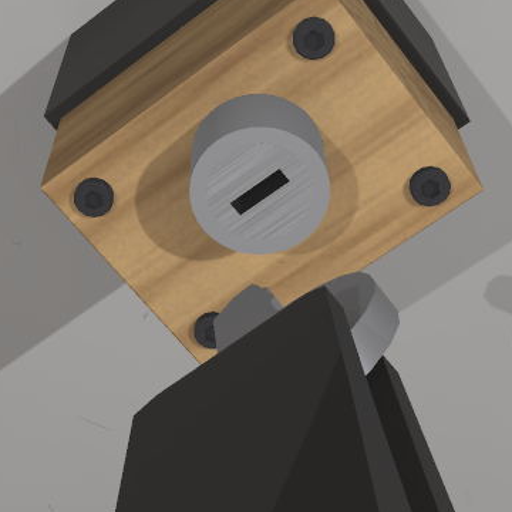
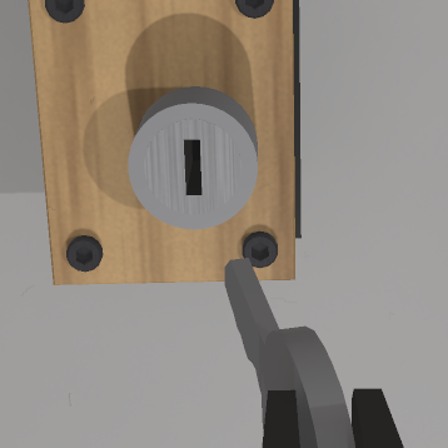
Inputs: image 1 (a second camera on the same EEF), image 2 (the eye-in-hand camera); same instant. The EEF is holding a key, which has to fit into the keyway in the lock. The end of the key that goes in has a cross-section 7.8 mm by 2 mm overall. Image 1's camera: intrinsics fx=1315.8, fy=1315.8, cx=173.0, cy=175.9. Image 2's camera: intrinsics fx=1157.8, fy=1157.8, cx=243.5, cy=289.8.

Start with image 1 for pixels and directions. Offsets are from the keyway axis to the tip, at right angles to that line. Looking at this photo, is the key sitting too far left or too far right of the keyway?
It's sitting too far left.
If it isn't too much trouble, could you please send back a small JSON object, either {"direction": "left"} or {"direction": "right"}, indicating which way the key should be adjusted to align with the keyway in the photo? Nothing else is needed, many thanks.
{"direction": "right"}
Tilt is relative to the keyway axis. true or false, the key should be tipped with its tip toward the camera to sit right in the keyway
true
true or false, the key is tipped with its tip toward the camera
false
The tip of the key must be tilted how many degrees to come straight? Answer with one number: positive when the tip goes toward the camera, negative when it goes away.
+18°
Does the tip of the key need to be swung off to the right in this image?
Yes.
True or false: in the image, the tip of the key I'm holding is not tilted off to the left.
False
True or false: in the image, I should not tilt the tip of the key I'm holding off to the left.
True
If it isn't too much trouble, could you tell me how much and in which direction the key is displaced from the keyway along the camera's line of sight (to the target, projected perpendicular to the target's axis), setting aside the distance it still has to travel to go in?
6.3 mm toward the camera
